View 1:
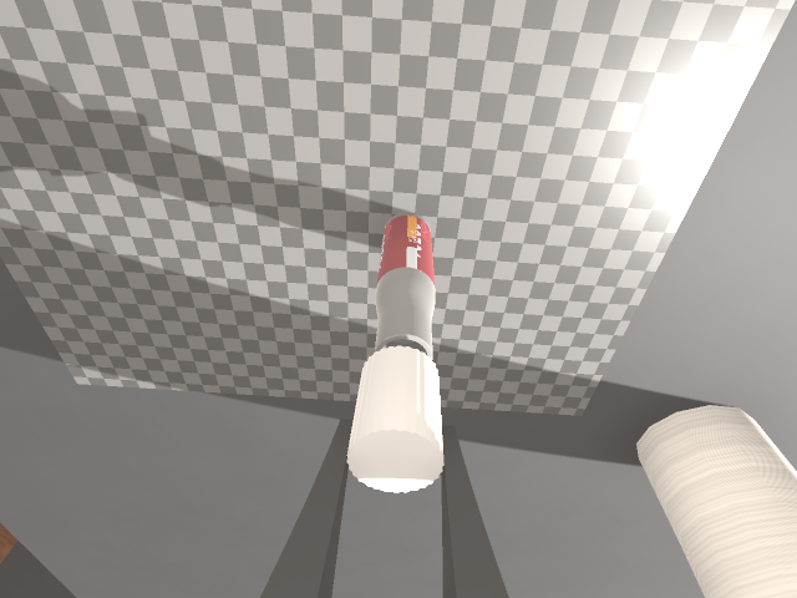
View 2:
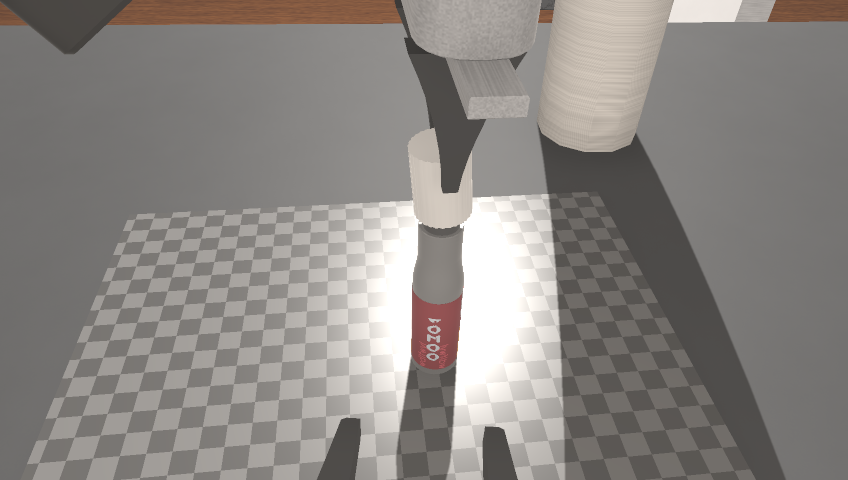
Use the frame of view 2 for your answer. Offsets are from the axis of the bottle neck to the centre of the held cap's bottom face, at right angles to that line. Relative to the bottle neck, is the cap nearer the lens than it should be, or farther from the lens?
Nearer
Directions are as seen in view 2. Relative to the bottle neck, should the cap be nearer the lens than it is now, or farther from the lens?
Farther
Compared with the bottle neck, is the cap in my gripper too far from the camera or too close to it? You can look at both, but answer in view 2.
It's too close to the camera.
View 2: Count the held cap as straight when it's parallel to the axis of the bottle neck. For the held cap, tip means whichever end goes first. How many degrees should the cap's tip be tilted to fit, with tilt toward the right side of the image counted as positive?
-4.9°
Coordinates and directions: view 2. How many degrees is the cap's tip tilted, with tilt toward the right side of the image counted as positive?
4.9°
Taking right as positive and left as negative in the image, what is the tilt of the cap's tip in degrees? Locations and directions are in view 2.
4.9°
